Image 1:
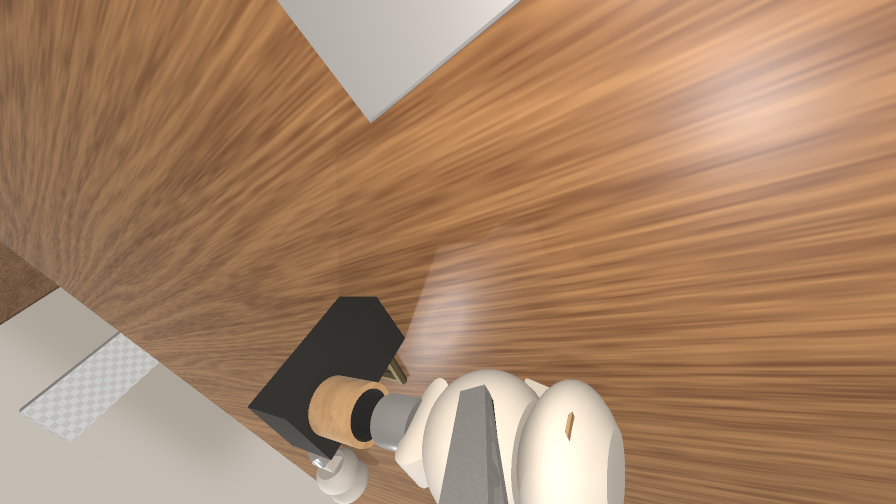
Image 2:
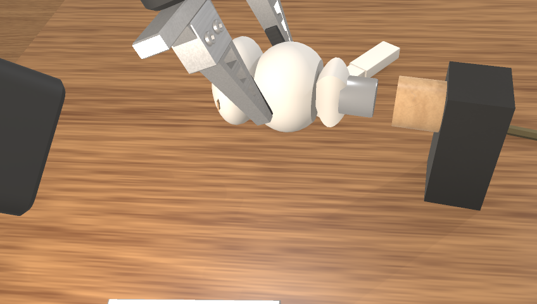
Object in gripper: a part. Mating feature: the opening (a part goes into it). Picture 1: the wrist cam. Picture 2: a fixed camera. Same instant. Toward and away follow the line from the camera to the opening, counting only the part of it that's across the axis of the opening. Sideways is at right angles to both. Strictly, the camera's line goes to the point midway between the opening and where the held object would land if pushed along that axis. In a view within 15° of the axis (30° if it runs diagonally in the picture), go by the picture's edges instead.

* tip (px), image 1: [387, 419]
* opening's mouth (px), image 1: [369, 414]
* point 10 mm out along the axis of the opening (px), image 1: [392, 420]
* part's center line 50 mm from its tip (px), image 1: [538, 457]
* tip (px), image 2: [375, 98]
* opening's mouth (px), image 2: [395, 100]
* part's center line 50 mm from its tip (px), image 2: [258, 83]
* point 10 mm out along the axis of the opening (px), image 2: [370, 97]
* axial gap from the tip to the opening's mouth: 8.1 mm
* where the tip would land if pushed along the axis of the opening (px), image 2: [395, 100]
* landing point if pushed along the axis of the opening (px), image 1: [369, 414]
